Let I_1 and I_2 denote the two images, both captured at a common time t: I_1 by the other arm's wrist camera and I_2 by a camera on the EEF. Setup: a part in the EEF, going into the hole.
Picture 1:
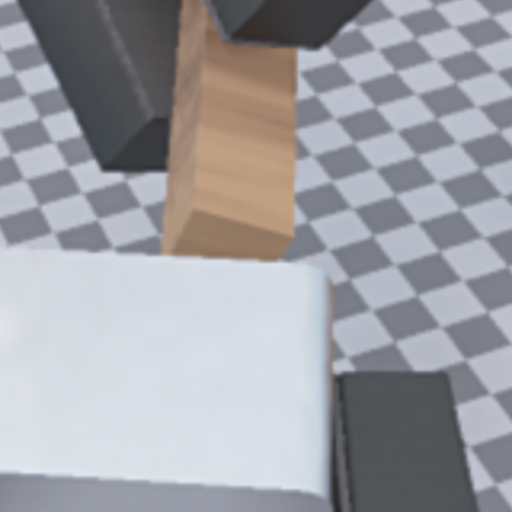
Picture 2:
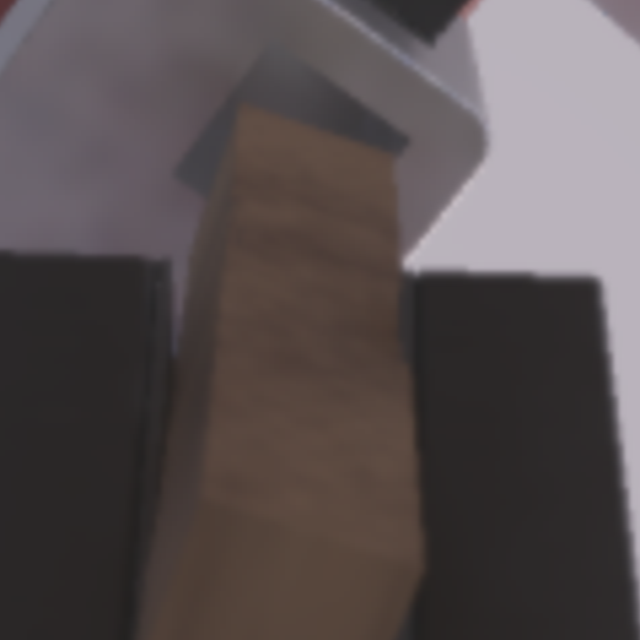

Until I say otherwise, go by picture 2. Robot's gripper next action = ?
Roll the part 18° clockwise, as seen from its back end. Then slide it straight in.
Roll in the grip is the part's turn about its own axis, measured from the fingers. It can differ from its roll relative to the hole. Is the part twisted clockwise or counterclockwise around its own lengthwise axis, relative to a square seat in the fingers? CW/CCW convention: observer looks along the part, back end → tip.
clockwise
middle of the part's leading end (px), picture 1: (225, 256)
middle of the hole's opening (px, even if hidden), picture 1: (217, 335)
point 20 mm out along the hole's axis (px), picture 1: (226, 168)
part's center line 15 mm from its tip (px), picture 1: (231, 138)
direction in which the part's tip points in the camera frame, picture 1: [-0.07, 0.82, -0.56]
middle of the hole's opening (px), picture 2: (291, 157)
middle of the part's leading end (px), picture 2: (291, 202)
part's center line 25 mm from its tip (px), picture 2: (285, 368)
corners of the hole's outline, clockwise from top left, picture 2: (272, 37), (412, 139), (308, 272), (170, 174)
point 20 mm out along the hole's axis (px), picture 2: (289, 274)
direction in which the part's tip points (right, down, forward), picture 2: [0.01, -0.43, 0.90]
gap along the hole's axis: 9.2 mm
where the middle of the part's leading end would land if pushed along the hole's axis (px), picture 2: (292, 152)
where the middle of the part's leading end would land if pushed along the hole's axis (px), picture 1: (220, 336)
